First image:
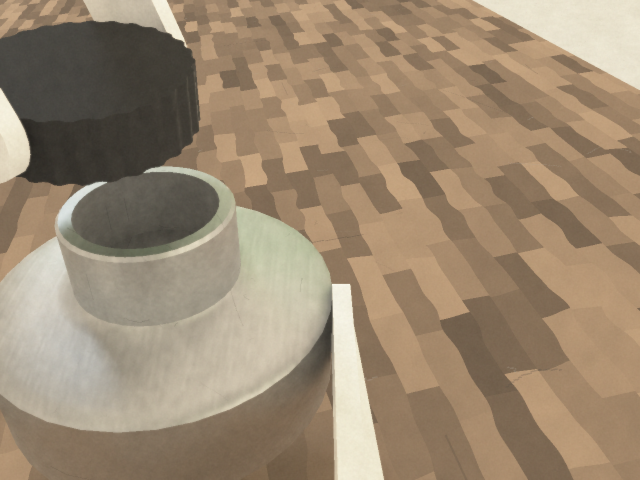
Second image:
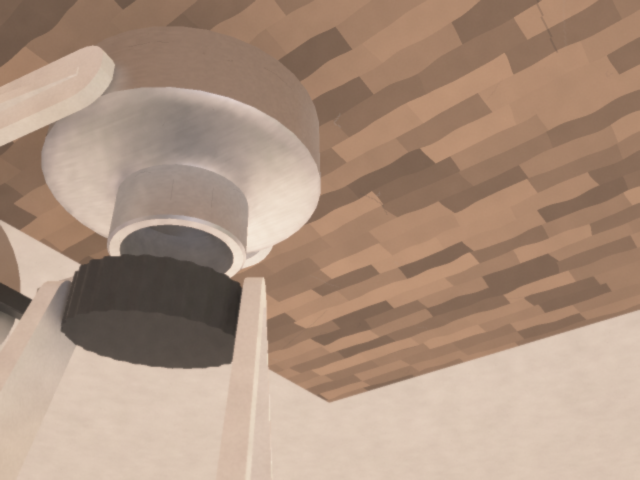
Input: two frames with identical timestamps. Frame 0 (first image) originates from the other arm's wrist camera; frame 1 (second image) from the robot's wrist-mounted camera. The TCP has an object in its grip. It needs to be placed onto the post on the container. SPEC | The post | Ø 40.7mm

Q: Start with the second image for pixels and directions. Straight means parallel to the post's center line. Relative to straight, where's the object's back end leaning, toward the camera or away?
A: It's leaning away from the camera.
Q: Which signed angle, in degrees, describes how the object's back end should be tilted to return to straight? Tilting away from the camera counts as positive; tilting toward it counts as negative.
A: -6°
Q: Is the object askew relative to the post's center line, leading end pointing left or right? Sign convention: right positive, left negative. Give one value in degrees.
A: 3
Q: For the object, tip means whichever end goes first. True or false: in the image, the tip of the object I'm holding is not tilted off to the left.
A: True
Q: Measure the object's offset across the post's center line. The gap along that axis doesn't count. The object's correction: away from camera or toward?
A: Away from the camera.
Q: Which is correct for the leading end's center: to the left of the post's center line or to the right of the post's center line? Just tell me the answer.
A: left
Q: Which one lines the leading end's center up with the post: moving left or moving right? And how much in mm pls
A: right, 2 mm
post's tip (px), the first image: (146, 206)
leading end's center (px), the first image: (94, 124)
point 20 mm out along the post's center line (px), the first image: (131, 126)
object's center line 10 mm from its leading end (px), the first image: (85, 82)
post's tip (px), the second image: (177, 256)
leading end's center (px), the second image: (164, 292)
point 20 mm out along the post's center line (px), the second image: (169, 316)
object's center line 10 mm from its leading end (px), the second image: (157, 328)
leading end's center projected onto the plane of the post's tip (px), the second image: (171, 235)
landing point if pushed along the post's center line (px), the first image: (110, 195)
